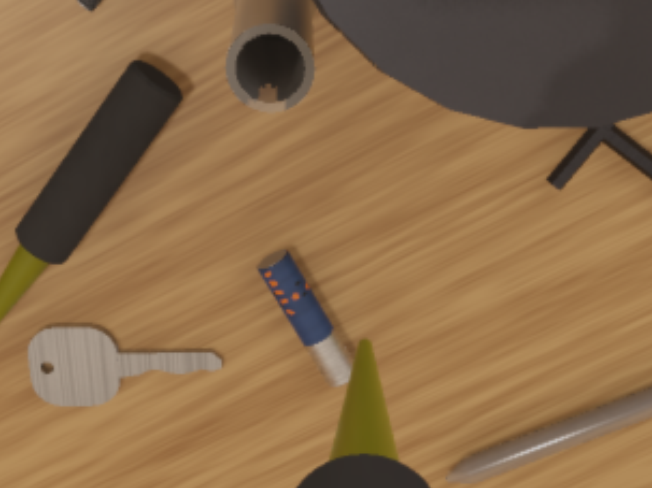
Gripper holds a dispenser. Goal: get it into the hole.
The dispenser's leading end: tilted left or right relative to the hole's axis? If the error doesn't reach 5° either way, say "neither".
neither

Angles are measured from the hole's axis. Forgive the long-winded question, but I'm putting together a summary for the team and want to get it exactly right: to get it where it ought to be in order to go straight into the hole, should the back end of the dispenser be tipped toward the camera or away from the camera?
Away

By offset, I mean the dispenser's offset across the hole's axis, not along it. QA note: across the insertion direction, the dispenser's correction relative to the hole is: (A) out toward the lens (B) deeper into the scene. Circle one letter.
A

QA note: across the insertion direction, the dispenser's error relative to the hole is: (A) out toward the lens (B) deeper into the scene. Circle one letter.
B

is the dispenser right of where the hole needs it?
yes

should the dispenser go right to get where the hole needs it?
no

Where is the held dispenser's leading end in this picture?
[365, 345]

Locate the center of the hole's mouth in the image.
[270, 68]

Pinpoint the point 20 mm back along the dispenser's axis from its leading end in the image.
[364, 398]

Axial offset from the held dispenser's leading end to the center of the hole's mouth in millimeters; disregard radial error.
Can't tell exactly from nearly end-on: about 59 to 86 mm. A look from the side would settle it.

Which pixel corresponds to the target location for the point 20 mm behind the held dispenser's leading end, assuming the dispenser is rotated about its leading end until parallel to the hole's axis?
[372, 411]

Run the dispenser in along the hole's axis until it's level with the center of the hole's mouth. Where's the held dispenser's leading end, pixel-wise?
[345, 169]
